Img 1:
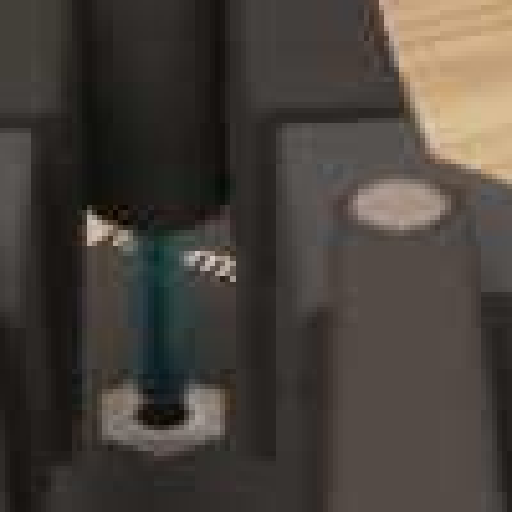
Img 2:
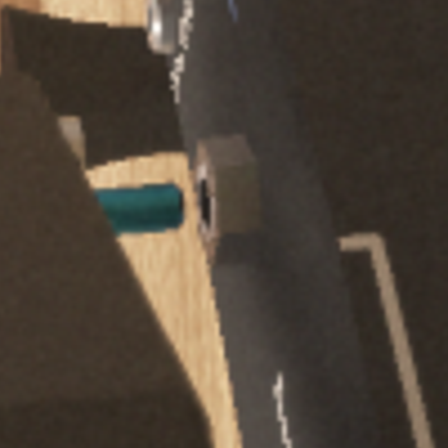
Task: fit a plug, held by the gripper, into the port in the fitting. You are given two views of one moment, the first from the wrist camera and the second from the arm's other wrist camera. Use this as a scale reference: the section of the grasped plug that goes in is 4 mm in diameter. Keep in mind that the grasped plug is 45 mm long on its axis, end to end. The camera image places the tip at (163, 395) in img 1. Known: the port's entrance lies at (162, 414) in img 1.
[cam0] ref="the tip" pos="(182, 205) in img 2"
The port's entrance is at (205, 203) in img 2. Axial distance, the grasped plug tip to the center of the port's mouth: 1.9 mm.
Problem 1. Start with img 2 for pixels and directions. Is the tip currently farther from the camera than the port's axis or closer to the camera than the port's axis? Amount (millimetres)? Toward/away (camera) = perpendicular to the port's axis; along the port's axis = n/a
0 mm
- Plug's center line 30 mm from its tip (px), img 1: (154, 52)
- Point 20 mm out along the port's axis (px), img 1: (156, 195)
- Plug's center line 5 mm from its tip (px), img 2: (121, 211)
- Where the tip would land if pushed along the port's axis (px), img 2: (205, 203)
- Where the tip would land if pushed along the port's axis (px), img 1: (163, 414)
